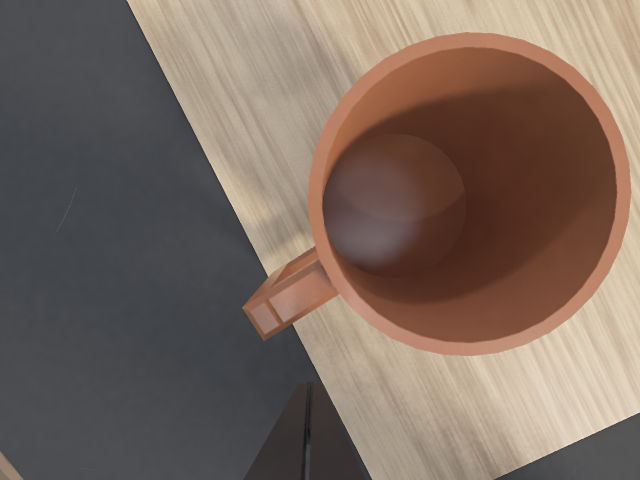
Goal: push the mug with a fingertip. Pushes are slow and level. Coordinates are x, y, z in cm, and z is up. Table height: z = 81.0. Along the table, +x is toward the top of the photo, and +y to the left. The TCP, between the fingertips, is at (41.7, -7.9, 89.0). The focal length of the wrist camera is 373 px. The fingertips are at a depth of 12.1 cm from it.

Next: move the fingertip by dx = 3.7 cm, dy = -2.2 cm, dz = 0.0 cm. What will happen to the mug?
It slides along with almost no turn.

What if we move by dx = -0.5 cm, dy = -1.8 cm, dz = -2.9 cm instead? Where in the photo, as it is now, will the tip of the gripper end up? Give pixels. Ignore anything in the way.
(357, 367)

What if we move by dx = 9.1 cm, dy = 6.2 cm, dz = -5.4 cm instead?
(176, 138)

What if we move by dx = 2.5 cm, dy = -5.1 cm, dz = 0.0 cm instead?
(470, 313)

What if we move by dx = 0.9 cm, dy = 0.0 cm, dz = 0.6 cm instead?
(310, 369)

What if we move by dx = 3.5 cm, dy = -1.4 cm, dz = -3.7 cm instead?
(346, 265)
